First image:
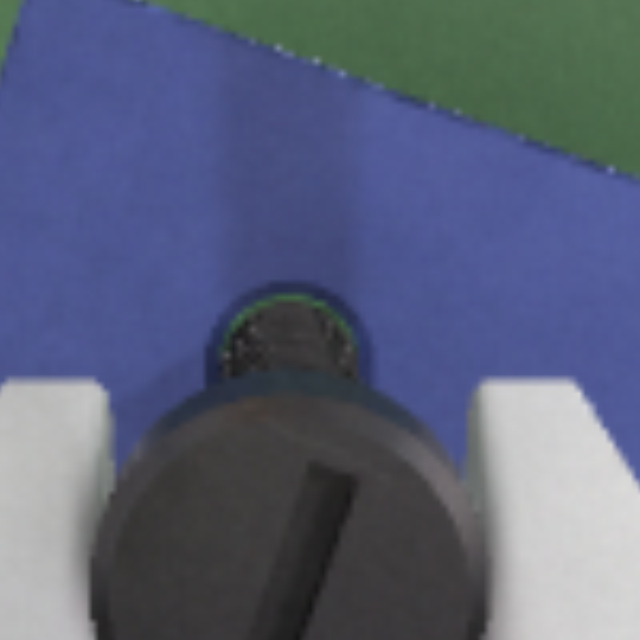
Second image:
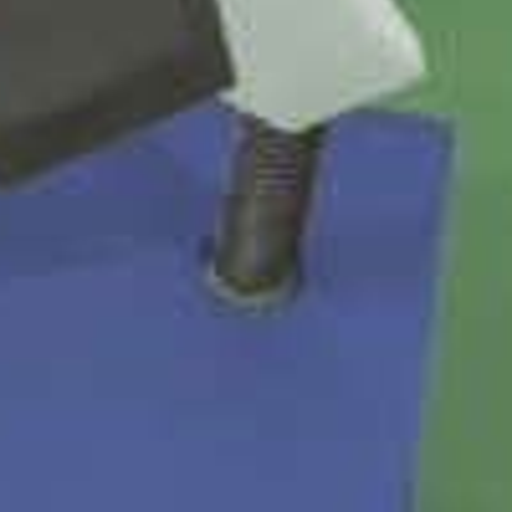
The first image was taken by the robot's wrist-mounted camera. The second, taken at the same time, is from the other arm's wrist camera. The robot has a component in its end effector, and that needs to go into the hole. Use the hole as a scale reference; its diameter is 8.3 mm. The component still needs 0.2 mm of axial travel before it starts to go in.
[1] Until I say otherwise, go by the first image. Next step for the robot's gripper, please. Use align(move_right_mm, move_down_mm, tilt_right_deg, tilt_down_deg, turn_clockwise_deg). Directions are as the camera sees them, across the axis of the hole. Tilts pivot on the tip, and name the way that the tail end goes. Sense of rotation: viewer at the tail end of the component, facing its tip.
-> align(0.0, 0.1, 0, 0, 0)
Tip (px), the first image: (289, 364)
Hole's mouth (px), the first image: (289, 366)
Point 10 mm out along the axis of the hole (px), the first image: (290, 396)
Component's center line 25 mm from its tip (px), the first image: (289, 445)
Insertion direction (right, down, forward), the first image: [-0.01, -0.22, 0.97]
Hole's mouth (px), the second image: (250, 266)
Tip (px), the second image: (252, 264)
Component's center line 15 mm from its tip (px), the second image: (271, 172)
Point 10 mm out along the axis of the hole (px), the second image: (263, 205)
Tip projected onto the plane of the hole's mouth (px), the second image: (252, 265)
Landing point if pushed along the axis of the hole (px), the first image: (289, 364)
